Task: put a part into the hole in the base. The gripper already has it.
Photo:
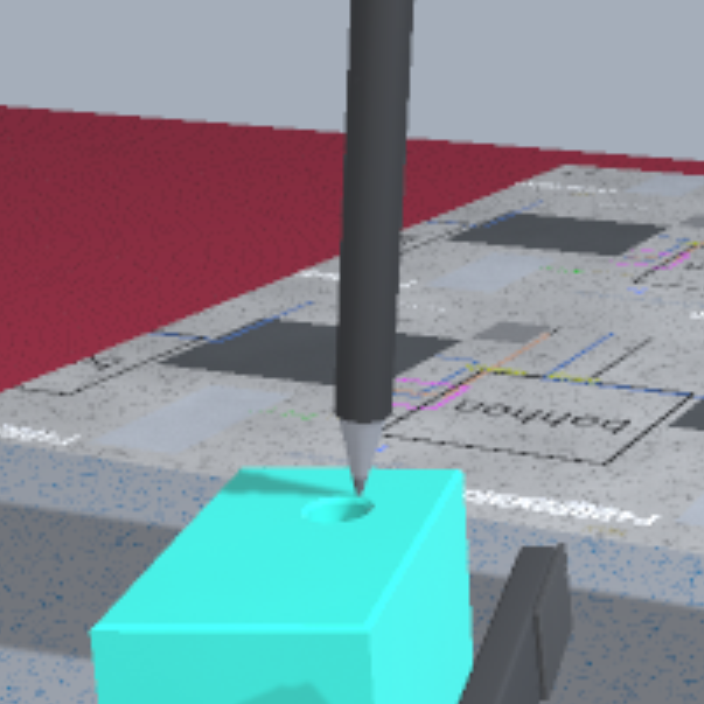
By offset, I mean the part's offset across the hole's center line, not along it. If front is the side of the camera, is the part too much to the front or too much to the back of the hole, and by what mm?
Too much to the back, 4.0 mm.

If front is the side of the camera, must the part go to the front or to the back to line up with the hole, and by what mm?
To the front, 4.0 mm.

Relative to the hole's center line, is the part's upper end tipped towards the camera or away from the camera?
towards

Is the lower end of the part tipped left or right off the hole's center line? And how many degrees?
left, 6°

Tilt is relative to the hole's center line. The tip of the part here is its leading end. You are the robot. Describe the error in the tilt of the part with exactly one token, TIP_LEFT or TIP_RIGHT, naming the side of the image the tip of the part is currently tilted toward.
TIP_LEFT
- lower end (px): (358, 494)
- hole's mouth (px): (337, 509)
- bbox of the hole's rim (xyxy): [305, 497, 368, 521]
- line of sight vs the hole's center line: 68°

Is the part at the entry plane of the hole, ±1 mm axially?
yes
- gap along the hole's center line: 0.2 mm
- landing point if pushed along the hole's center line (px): (359, 496)
